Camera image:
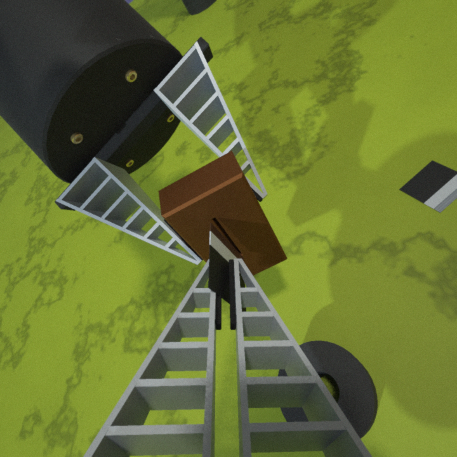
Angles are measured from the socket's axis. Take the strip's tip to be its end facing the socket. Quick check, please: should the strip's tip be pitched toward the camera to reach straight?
No

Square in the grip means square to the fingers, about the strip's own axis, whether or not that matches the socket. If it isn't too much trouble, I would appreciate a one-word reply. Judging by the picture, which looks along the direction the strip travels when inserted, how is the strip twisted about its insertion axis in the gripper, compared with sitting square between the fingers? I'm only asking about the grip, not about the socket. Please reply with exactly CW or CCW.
CCW

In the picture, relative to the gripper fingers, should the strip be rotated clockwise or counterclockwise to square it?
It should be rotated clockwise.

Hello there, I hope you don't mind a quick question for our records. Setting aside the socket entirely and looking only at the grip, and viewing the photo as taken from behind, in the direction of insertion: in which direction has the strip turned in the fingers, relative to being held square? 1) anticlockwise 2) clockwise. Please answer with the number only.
1

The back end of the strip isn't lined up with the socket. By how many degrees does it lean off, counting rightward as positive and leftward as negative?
-14°

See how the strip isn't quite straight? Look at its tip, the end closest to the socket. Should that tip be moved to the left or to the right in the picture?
Left

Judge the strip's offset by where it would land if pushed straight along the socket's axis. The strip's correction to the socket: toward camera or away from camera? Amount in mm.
Away from camera, 1.9 mm.

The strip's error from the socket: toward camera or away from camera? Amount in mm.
Toward camera, 1.9 mm.

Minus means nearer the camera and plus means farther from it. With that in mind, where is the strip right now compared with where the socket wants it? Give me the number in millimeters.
-1.9 mm

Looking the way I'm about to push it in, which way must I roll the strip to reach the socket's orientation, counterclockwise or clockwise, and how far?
Clockwise, 5°.

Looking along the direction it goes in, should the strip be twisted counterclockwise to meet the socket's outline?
No.

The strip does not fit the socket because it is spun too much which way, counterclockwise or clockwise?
counterclockwise
